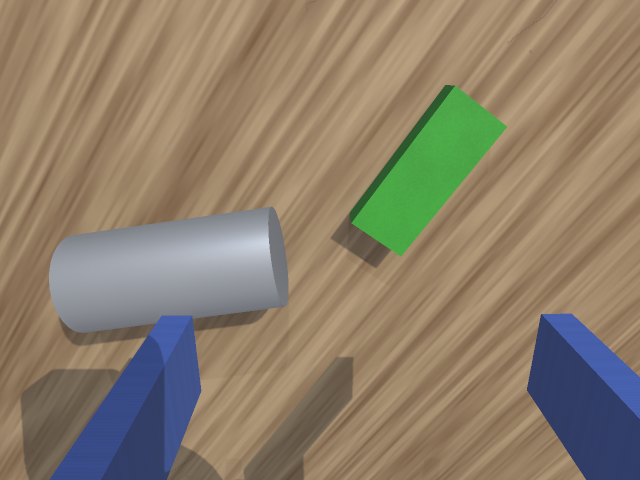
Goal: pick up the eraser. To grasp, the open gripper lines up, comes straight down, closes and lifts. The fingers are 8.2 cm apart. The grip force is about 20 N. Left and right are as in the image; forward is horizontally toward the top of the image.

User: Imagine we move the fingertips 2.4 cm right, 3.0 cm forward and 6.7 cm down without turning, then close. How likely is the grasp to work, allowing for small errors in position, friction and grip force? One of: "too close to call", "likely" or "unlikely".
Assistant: likely

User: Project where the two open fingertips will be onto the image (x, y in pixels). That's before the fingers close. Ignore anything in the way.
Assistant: [303, 176] and [527, 175]

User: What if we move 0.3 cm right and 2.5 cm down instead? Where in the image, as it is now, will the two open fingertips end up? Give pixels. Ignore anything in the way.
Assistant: [231, 303] and [504, 302]

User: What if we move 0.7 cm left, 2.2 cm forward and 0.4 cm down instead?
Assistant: [164, 263] and [509, 262]

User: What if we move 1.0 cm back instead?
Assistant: [202, 386] and [524, 385]

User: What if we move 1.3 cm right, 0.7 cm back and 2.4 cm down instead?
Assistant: [264, 325] and [535, 324]

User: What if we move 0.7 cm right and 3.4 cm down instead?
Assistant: [250, 289] and [506, 288]
